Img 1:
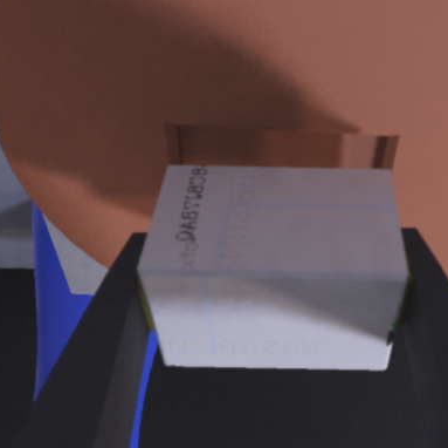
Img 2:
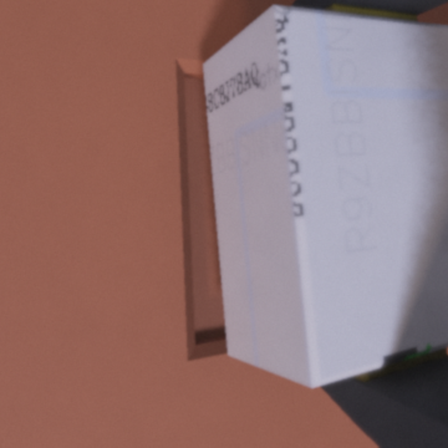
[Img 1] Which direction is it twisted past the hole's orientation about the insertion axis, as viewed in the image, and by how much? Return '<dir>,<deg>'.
counterclockwise,2
